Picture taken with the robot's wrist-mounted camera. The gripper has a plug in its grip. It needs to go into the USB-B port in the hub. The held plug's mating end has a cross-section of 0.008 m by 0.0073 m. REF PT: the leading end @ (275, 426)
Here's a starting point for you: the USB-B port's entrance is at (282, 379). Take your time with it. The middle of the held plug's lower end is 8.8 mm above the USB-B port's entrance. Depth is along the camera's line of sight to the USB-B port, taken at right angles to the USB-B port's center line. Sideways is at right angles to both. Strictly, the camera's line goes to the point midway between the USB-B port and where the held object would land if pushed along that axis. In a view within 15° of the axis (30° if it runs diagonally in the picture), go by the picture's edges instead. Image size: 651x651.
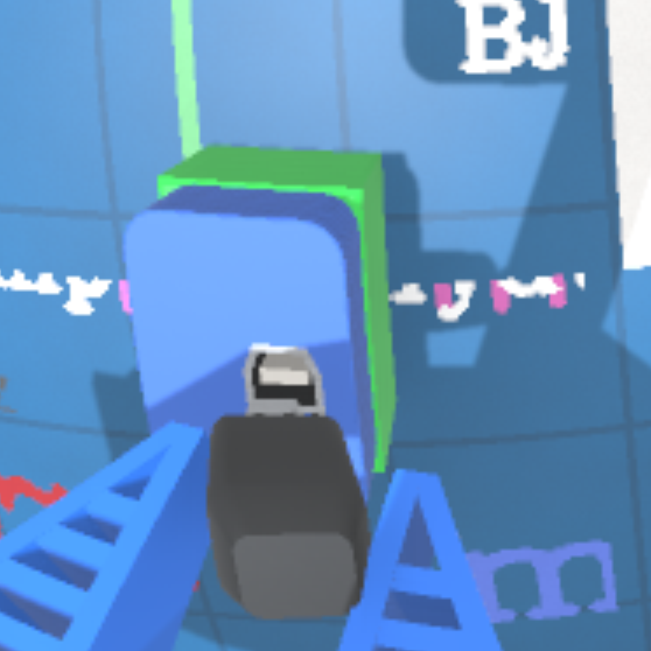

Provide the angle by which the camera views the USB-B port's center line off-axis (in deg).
29 degrees
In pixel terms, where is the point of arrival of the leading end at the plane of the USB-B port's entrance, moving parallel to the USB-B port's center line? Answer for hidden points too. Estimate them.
(288, 395)
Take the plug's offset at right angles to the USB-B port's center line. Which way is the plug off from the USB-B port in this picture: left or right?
right
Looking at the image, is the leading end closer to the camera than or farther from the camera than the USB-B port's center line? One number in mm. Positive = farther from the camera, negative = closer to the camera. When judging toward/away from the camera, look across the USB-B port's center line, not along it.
+1.9
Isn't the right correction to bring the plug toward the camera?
Yes
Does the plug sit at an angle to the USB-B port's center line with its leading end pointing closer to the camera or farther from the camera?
farther
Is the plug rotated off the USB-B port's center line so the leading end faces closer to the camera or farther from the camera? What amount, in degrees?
farther, 12 degrees
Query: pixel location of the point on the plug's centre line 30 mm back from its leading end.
(290, 539)
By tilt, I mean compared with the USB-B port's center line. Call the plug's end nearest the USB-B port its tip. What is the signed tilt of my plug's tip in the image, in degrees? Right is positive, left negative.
-10°
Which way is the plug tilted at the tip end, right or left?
Left
